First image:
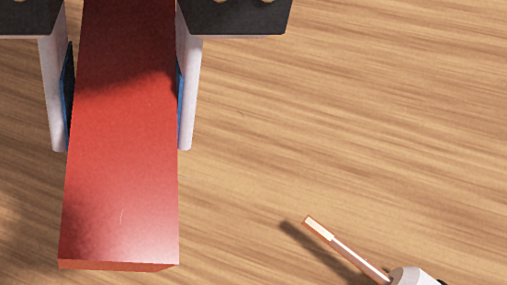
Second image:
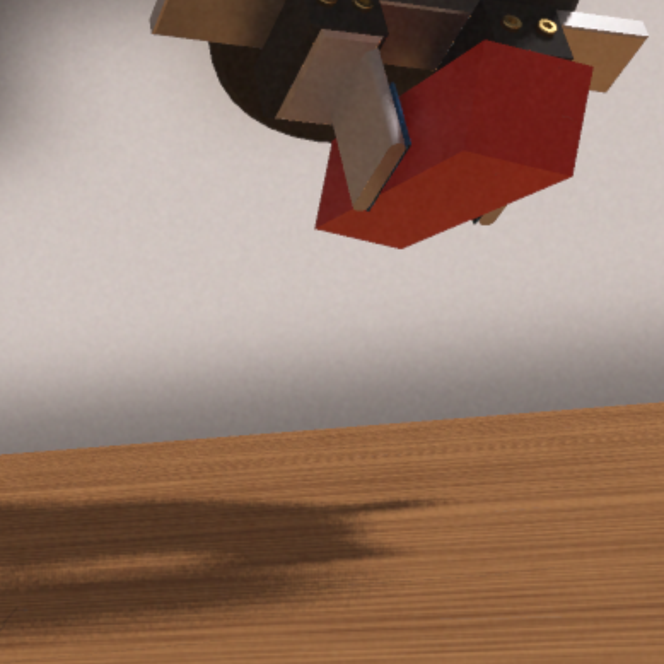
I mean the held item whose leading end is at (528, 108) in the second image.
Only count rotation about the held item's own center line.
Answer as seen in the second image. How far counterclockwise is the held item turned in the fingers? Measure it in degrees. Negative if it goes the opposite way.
-7
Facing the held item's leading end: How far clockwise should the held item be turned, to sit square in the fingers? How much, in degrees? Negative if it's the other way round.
-7
